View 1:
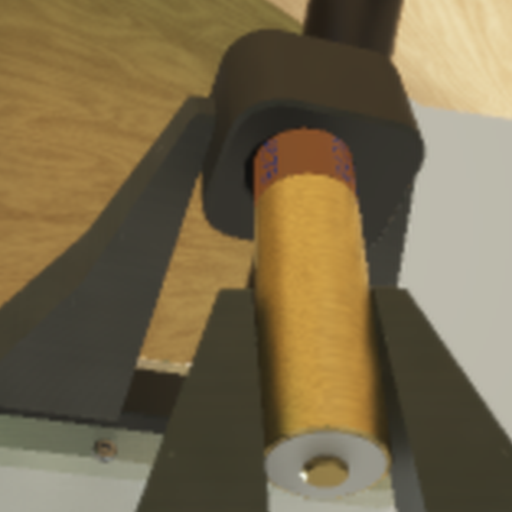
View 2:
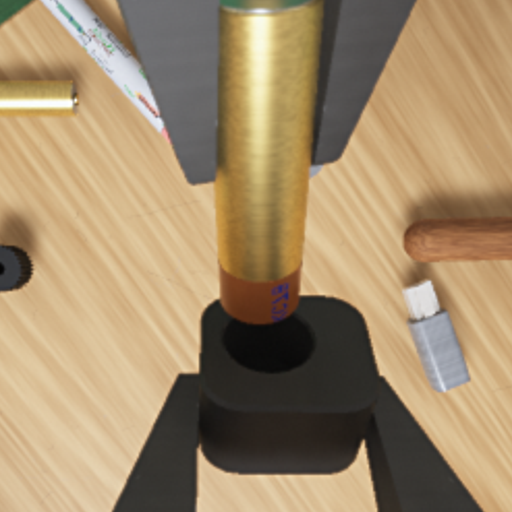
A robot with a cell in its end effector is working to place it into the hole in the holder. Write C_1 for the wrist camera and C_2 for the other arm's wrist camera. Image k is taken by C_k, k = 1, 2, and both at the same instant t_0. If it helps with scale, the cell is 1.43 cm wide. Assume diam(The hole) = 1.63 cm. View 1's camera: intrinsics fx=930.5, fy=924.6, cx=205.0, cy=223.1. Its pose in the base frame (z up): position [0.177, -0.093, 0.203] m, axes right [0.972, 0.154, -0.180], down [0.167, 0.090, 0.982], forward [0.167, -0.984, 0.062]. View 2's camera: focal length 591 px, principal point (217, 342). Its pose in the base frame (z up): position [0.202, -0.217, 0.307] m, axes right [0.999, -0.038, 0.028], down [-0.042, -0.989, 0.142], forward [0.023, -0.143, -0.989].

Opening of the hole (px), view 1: (297, 173)
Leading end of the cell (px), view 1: (302, 165)
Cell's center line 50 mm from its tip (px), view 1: (325, 466)
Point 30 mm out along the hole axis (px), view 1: (324, 320)
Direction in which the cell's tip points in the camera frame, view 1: [0.03, -0.69, 0.72]
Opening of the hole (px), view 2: (268, 337)
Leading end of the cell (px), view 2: (259, 297)
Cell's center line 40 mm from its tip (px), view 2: (262, 75)
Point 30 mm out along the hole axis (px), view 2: (286, 192)
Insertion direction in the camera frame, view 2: [-0.02, 0.69, 0.72]
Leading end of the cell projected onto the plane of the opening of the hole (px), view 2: (257, 316)
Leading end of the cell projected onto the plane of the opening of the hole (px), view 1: (298, 144)
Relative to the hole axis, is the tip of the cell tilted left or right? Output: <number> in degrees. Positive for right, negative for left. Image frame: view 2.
3.6
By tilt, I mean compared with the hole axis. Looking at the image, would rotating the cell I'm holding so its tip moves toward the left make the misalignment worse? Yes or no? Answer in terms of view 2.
No
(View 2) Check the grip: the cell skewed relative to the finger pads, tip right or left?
Right
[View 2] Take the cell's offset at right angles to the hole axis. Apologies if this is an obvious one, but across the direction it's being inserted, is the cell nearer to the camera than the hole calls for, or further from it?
further
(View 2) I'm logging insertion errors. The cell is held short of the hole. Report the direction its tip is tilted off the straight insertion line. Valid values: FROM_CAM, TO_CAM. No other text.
FROM_CAM
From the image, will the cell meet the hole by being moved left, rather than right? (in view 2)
No
